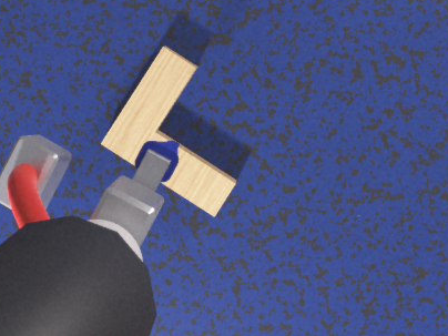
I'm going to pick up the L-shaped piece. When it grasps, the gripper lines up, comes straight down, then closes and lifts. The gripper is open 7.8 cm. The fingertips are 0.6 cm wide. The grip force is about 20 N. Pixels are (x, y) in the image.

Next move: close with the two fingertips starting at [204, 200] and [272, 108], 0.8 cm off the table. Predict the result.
A finger hits the L-shaped piece on the way in.
